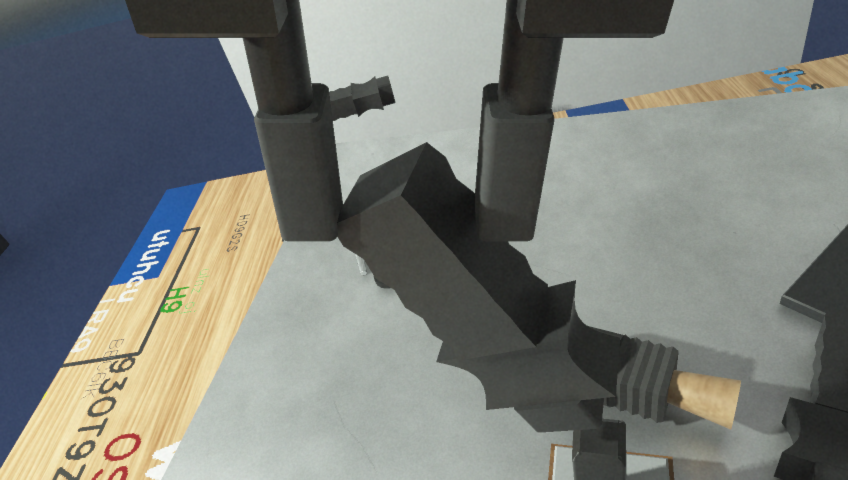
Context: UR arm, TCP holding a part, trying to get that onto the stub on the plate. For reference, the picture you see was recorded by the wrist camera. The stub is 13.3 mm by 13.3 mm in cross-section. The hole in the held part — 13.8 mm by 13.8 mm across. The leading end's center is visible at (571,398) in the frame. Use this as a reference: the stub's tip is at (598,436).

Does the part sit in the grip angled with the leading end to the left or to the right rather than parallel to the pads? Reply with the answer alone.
Right
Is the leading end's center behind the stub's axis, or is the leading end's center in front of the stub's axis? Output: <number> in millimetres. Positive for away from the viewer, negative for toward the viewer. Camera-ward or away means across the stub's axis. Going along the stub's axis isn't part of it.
+2
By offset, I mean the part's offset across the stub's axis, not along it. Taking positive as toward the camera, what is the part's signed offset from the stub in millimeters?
-2 mm
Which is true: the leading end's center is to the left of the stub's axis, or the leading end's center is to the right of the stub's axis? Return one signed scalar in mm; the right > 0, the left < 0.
-6
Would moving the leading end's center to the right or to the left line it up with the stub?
Right
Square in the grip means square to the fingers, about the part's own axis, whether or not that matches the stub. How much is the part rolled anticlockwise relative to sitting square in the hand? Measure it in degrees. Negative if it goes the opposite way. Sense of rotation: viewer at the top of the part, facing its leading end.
-21
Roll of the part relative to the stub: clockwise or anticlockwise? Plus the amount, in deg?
Clockwise, 4°
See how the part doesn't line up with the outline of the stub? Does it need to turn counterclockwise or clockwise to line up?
counterclockwise
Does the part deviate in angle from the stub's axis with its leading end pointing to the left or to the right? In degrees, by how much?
Right, 25°
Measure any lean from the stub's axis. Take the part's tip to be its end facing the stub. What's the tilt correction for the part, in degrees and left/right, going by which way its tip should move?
25° left
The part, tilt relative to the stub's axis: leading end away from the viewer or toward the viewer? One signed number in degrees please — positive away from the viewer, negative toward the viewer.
-1
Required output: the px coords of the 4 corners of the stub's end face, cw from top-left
(578,416), (620,420), (621,458), (576,453)
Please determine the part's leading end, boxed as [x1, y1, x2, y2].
[535, 364, 607, 433]
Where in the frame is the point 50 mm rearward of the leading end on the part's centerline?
(454,269)
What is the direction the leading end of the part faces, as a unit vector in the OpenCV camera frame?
[0.60, 0.66, 0.44]
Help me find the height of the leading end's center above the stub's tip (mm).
15 mm
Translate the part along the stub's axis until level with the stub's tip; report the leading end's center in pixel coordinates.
(574,430)
